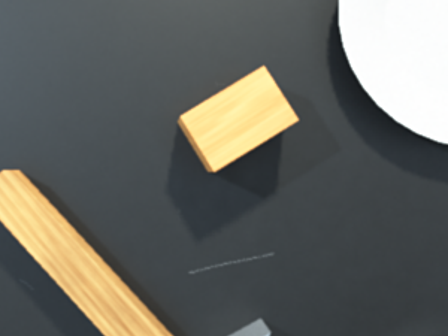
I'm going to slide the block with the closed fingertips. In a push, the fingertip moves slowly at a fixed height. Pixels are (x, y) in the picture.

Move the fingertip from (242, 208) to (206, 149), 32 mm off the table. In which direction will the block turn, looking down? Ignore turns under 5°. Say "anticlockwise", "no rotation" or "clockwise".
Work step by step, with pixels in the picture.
In the picture, it goes mostly up.
The center of mass is at (234, 121).
The push's line passes left of the center of mass.
Pushing up, left of the center of mass, turns it clockwise.
Answer: clockwise
